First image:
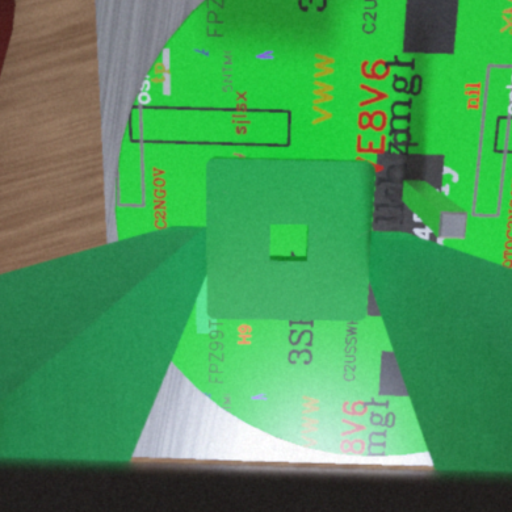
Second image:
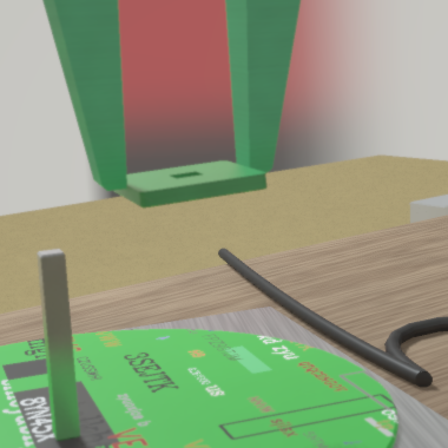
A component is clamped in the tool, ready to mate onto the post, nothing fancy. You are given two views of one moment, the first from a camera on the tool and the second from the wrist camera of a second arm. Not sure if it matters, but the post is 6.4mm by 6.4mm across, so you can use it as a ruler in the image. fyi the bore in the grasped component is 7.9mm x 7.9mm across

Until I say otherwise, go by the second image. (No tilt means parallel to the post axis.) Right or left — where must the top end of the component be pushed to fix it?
It must be pushed to the right.
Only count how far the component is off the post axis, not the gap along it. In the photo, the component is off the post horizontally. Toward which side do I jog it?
The left side
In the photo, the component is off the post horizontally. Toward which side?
The right side
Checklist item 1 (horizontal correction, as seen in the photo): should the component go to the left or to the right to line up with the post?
Left
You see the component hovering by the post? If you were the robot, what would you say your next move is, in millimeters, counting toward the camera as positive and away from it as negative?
+9.4 mm
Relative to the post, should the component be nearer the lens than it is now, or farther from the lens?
Nearer
